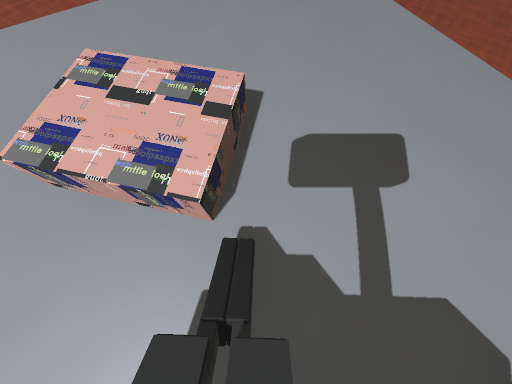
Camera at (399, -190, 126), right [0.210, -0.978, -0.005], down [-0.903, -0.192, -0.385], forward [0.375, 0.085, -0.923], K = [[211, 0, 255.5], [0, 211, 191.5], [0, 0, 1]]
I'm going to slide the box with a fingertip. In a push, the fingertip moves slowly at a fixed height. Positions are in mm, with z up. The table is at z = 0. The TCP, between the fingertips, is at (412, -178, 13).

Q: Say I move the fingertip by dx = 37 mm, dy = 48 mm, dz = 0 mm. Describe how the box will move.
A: It slides along with almost no turn.
